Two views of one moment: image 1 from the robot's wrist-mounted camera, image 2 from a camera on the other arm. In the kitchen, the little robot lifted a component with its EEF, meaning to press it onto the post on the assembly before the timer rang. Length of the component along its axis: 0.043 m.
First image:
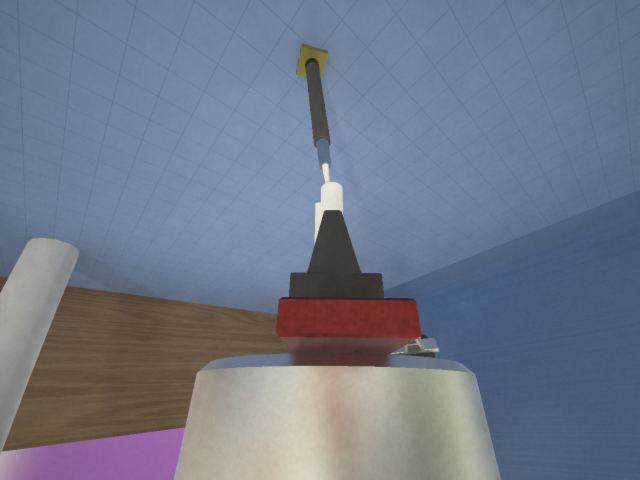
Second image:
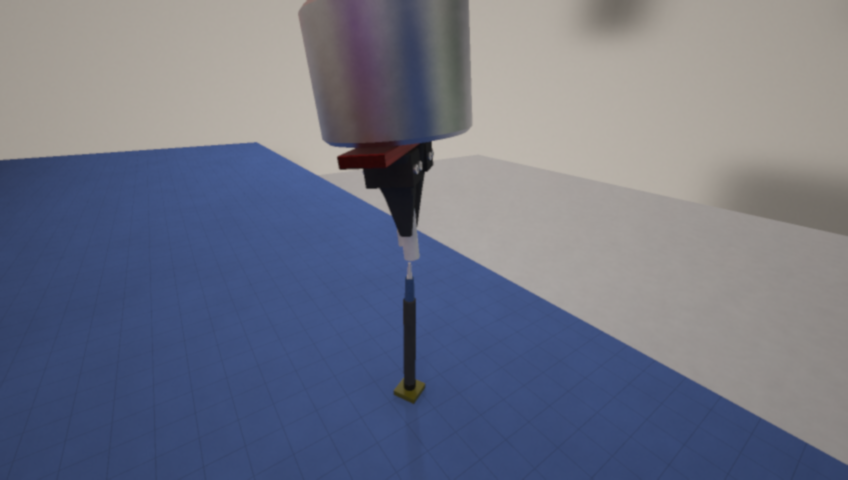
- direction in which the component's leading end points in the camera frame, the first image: [0.01, -0.87, 0.49]
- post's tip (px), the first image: (327,182)
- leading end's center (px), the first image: (331,188)
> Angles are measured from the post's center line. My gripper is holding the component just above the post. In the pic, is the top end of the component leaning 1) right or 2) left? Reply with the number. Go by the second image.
2
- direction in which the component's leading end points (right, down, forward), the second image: [0.09, 0.92, 0.39]
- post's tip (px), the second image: (409,263)
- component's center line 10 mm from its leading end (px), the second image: (410,243)
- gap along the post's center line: 4 mm
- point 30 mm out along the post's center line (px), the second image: (409,219)
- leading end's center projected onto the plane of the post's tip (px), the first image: (330,182)
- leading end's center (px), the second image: (411,257)
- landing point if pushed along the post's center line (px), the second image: (411,263)
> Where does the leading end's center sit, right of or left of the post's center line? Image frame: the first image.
right
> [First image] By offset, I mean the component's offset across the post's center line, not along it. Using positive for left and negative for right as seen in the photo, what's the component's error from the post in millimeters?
-2 mm
